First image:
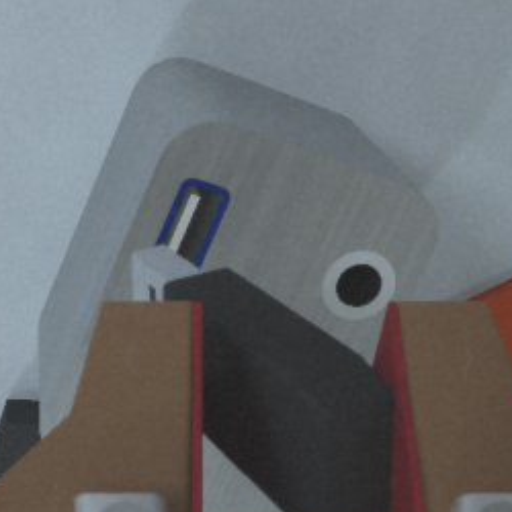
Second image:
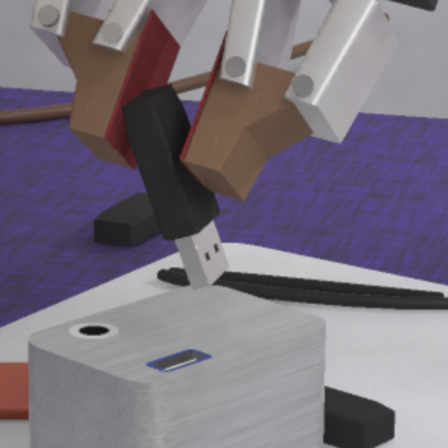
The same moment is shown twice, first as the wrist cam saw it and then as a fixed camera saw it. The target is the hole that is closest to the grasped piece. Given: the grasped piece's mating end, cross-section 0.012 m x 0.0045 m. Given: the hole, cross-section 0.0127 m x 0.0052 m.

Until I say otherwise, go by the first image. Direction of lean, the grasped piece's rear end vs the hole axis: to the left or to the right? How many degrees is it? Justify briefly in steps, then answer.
Tip at (149, 294)
30 mm back along its center line: (285, 404)
If it were straight, that would be at (185, 442)
The difference has a component of 106.8 px to the right
At about 10.6 px/mm, that's 106.8 / 10.6 = 10.1 mm
Its rear end leans asin(10.1 / 30) = 20° that way, so its tip points to the left
Final answer: 20 degrees right
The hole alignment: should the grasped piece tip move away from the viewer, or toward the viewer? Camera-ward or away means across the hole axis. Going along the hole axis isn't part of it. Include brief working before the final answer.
The first image: tip at (149, 294), hole at (189, 230)
The second image: tip at (211, 278), hole at (178, 360)
Let g be the gap along the axis, d the offset away from the first image's camera, and s the offset to the right in the first image
s ≈ -7.3 mm
In the first image it looks 5.5 mm out along the axis: 0.43 g + 0.9 d + 0.05 s = 5.5
In the second image it looks 17.6 mm out along the axis: 0.94 g + 0.34 d + 0.04 s = 17.6
Solving: g = 20.2 mm, d = -3.1 mm
Final answer: away
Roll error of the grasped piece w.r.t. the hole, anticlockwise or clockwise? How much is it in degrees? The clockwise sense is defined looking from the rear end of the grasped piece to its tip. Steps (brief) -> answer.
Across its tip, its midline runs from (132, 298) to (166, 290)
Matched to the hole, that would run from (133, 291) to (165, 297)
So it's rolled about 23° anticlockwise
Final answer: 23 degrees anticlockwise
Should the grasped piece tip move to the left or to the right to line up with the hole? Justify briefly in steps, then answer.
Tip at (149, 294), hole at (189, 230)
Gap along the axis ≈ 20.2 mm
Pushed straight in, it lands at (132, 226)
Its miss has a component of 52.7 px to the left
Scale that way ≈ 7.2 px/mm
Offset = 52.7 / 7.2 = 7.3 mm
Final answer: right
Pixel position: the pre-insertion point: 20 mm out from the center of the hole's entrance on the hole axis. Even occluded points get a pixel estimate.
(213, 296)
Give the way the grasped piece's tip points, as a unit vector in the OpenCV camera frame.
[-0.48, -0.20, 0.86]
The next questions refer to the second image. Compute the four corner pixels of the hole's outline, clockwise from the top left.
(149, 364), (191, 350), (207, 356), (166, 370)
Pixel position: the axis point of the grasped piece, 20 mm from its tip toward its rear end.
(180, 192)
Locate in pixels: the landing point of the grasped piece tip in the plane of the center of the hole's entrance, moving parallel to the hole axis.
(210, 366)
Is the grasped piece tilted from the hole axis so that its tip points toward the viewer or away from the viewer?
toward
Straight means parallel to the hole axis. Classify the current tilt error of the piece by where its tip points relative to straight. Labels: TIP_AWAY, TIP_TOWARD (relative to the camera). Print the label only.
TIP_TOWARD
